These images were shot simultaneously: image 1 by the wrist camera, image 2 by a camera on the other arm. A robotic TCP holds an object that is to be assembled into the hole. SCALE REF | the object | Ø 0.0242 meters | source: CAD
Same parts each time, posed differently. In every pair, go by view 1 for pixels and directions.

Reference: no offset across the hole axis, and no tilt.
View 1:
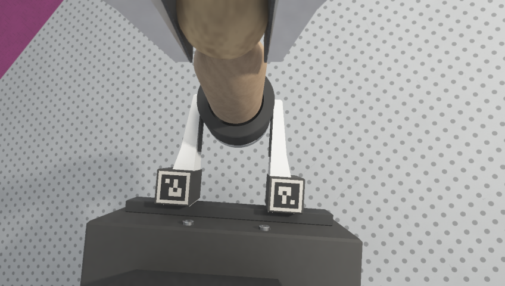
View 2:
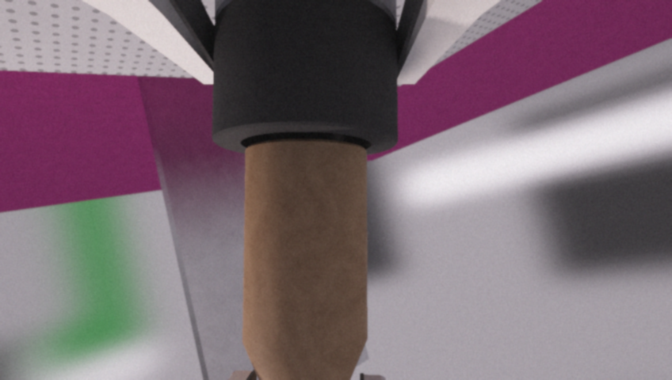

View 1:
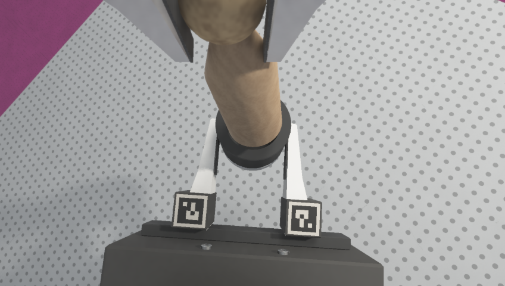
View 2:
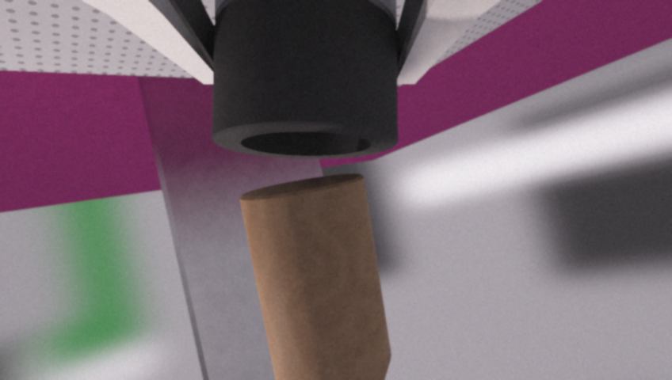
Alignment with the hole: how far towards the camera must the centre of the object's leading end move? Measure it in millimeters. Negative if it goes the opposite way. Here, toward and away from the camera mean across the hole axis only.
-3
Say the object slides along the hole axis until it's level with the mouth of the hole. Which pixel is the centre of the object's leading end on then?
[254, 128]

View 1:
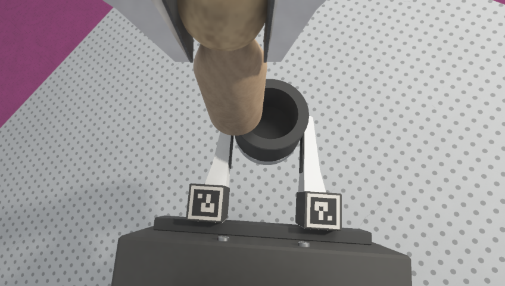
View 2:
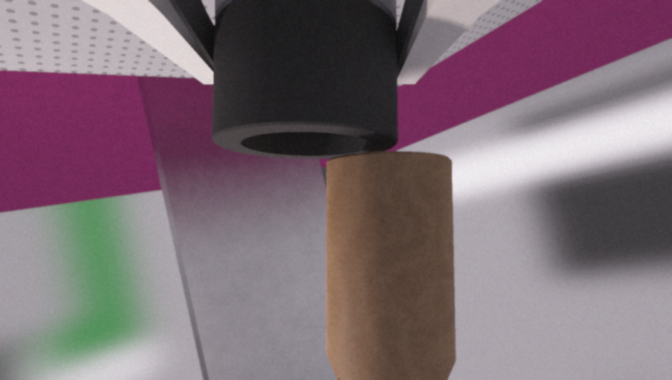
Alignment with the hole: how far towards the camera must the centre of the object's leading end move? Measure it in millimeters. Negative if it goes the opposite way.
-1
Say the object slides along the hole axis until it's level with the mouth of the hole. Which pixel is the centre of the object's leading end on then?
[235, 113]

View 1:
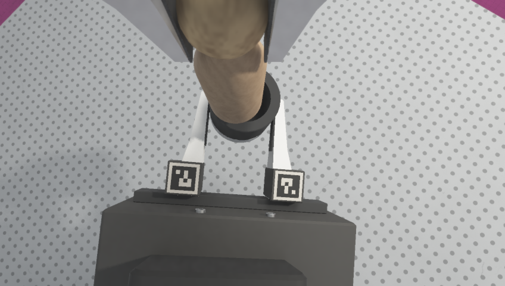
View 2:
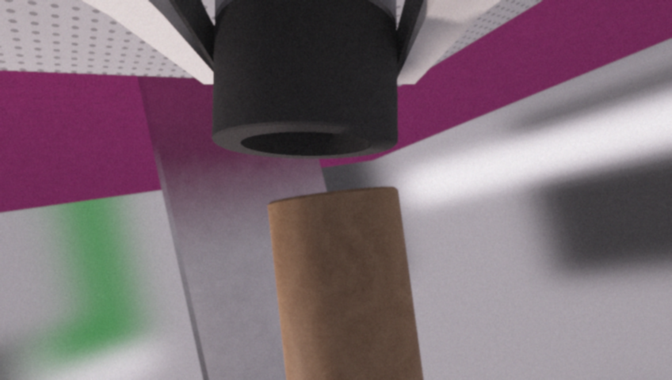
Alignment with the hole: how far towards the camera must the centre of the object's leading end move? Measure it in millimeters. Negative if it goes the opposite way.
-6
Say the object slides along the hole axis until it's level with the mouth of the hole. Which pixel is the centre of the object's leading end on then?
[234, 105]

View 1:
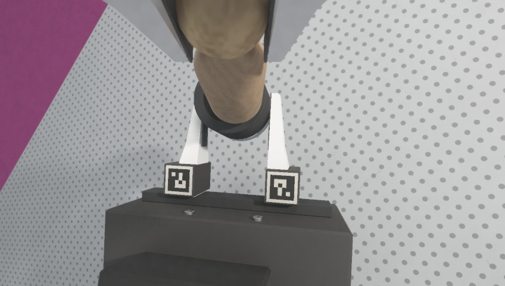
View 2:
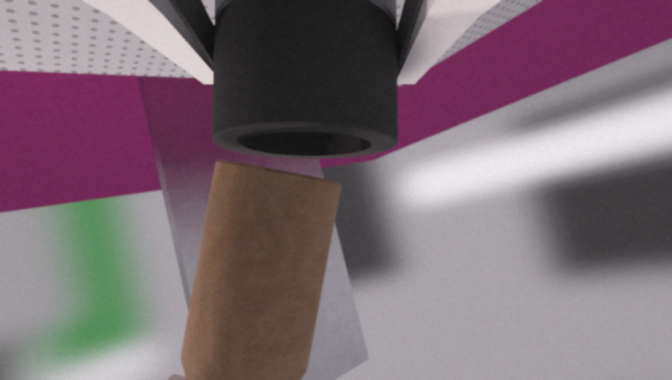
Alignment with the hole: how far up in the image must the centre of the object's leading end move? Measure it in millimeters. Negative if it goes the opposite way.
3
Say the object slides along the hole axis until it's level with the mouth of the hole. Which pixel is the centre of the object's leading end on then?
[238, 101]

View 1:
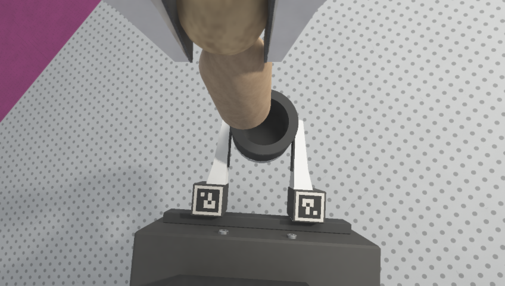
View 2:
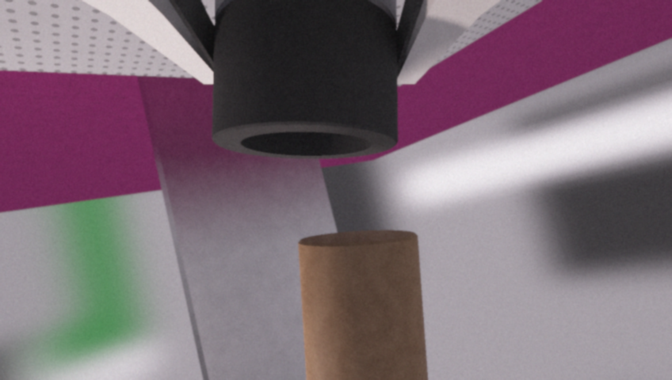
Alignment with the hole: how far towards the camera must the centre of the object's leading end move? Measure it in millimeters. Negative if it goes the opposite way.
2
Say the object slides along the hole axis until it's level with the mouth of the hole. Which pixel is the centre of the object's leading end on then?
[244, 116]
